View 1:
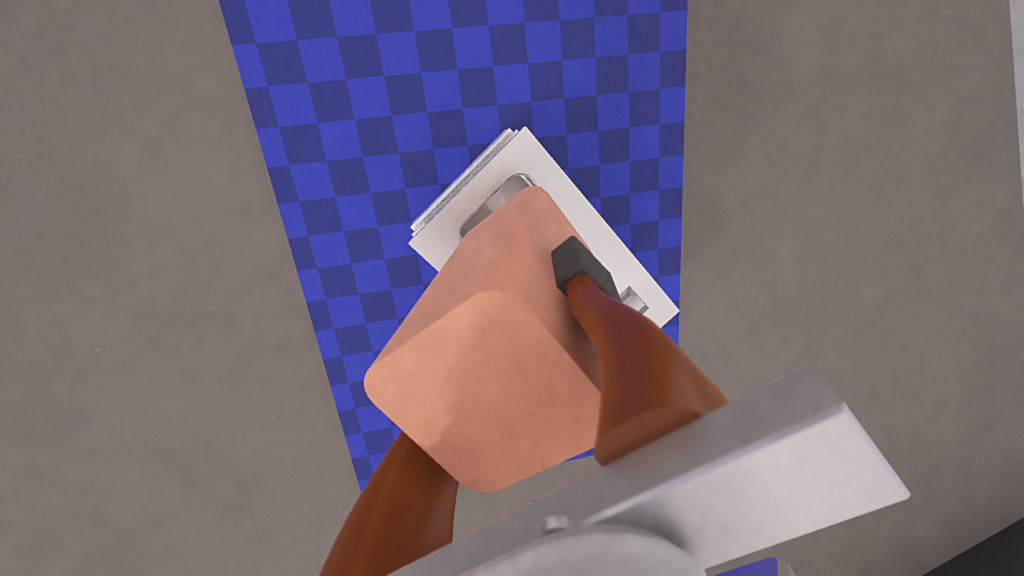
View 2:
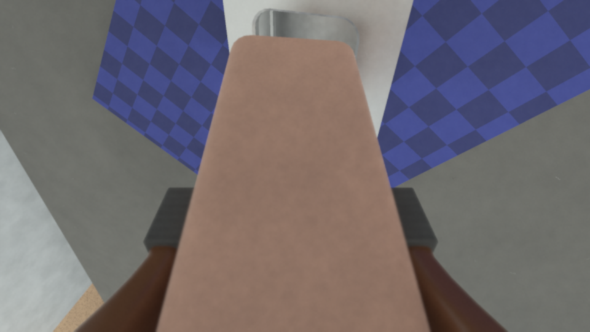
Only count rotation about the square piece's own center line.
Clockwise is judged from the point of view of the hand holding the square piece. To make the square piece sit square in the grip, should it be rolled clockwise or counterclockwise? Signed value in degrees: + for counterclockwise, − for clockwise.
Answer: 4
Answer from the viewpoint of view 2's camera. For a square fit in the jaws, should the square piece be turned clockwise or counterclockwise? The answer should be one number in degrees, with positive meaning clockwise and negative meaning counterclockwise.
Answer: -4
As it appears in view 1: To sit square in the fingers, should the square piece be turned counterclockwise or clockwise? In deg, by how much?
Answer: Counterclockwise, 4°
